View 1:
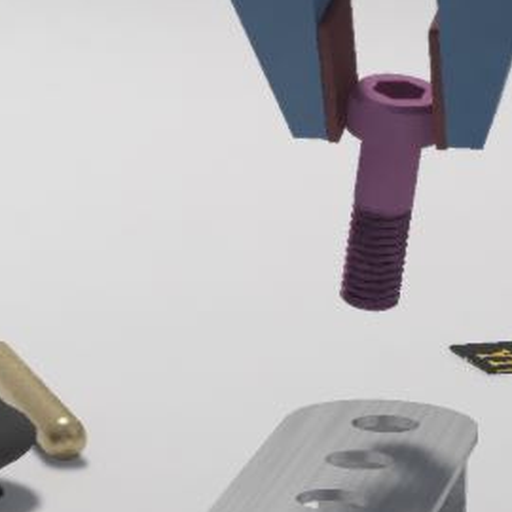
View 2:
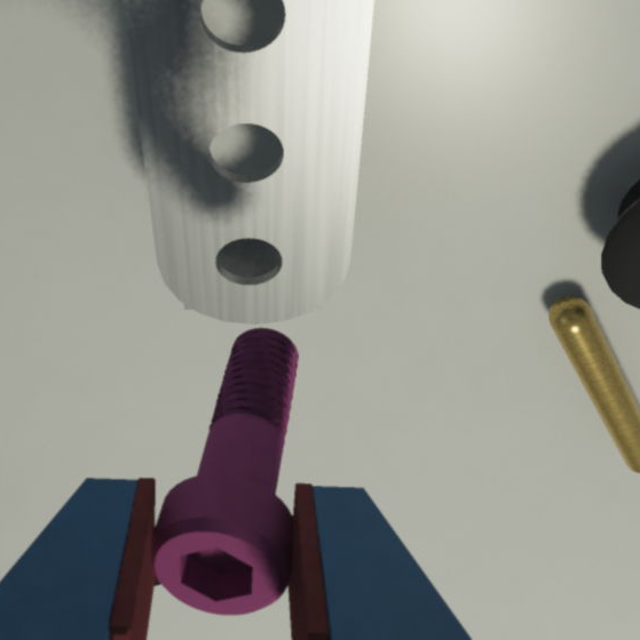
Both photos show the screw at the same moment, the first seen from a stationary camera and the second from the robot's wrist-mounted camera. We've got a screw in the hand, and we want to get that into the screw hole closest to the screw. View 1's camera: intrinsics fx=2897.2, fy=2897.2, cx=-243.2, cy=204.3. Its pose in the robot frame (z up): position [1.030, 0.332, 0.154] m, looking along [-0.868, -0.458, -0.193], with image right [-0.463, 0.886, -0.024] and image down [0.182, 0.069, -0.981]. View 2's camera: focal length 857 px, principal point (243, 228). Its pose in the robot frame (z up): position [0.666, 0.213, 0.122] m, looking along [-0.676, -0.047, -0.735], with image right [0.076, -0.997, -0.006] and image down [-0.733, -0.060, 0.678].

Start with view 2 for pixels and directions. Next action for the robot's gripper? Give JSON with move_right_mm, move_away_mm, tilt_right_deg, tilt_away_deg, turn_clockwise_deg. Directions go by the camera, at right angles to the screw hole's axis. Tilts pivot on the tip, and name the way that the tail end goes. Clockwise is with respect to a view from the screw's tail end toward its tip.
{"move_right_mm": -2.4, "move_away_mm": 3.6, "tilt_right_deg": 9, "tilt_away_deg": 12, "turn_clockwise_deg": 0}

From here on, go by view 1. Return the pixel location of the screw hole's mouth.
(385, 423)

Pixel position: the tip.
(368, 298)

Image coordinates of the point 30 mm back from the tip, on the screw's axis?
(393, 133)

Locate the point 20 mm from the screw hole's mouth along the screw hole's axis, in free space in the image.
(387, 307)

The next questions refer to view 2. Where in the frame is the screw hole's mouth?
(248, 262)

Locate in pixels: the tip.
(265, 353)

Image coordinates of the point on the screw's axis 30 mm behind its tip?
(228, 518)

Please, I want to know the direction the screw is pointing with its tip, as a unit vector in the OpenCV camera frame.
[0.16, -0.51, 0.85]

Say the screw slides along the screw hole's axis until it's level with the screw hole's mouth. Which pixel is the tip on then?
(263, 246)

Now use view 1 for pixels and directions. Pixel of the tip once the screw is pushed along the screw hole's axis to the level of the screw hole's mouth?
(366, 428)

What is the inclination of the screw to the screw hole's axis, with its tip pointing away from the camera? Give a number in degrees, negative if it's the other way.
13
